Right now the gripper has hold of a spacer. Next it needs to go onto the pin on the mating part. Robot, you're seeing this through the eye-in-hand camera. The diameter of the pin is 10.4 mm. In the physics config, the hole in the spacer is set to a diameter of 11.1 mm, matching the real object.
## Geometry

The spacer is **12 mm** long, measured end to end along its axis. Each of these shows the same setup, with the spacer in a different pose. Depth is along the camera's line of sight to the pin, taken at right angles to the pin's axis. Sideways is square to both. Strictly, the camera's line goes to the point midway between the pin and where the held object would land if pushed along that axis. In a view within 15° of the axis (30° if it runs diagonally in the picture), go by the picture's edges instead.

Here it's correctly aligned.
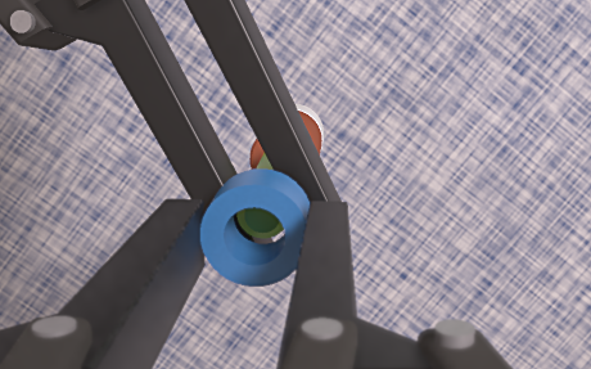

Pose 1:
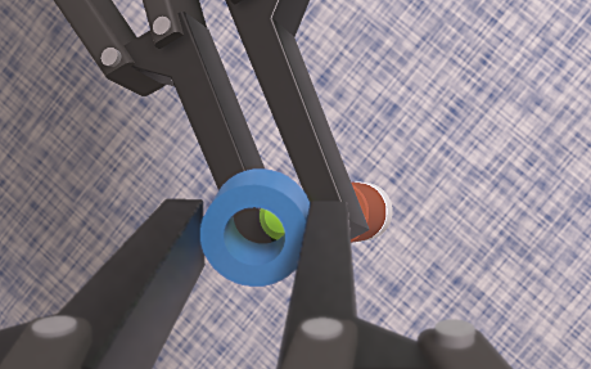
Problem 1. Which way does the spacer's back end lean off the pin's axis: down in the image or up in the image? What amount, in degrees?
17° down

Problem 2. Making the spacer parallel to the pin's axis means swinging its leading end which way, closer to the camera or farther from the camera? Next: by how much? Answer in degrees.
12° closer
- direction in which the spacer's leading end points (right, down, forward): [-0.05, -0.25, 0.97]
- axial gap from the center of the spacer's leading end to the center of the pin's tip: 11.8 mm

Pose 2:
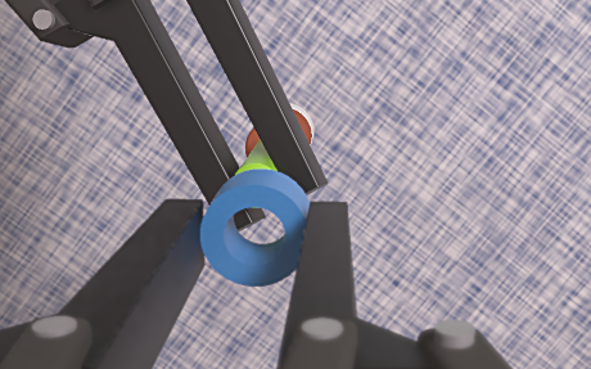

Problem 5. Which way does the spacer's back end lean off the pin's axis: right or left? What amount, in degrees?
0°

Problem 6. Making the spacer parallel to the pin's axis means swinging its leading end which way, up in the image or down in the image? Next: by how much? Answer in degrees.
2° down
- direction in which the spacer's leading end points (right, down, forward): [-0.05, -0.25, 0.97]

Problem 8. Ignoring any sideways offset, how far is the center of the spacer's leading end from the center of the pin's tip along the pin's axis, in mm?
Can't tell exactly from nearly end-on: probably 9 to 29 mm. A look from the side would help.

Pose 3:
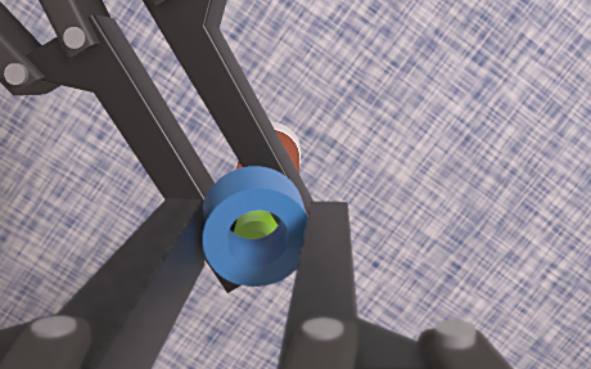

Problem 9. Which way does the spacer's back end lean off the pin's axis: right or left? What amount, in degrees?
8° right

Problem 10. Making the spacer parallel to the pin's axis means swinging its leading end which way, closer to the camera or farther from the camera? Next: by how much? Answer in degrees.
3° farther
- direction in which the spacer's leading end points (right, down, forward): [-0.24, -0.34, 0.91]
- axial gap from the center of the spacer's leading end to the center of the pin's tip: 11.2 mm
